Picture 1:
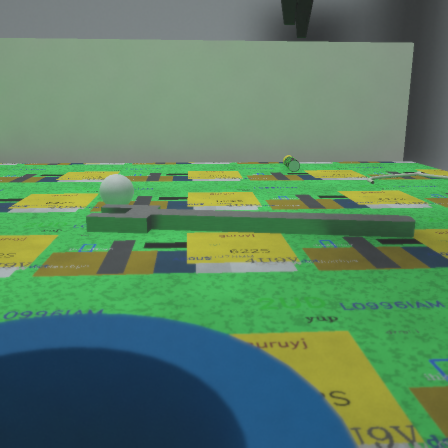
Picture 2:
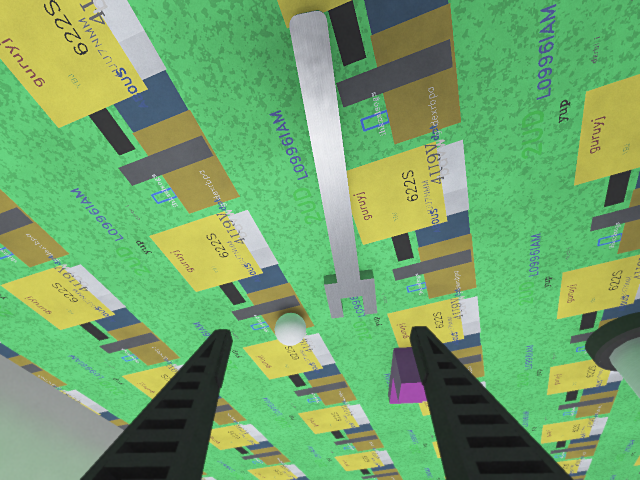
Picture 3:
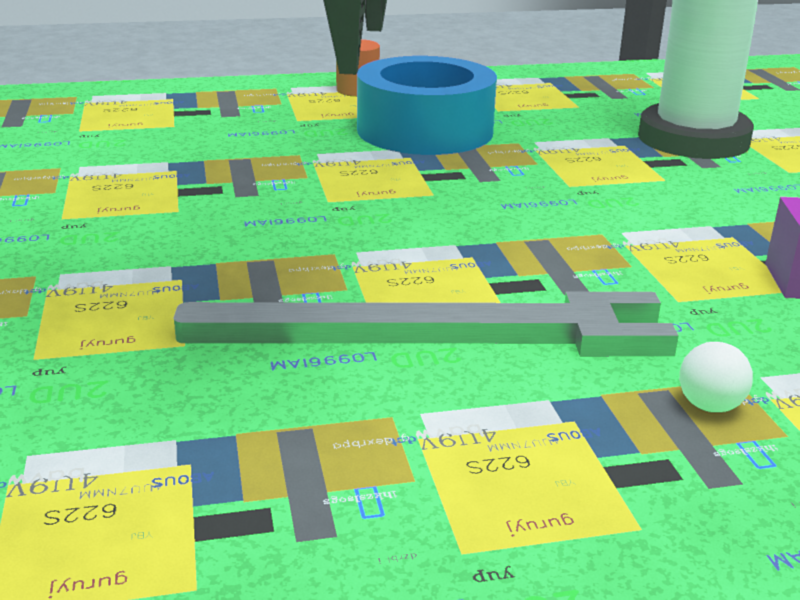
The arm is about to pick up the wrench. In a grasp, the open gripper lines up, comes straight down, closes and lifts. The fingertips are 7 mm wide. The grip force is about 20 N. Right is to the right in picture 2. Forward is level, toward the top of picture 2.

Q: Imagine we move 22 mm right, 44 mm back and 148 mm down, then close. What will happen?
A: It's held firmly, and lifts cleanly.

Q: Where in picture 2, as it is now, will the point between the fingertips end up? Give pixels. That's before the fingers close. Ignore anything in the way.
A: (344, 219)
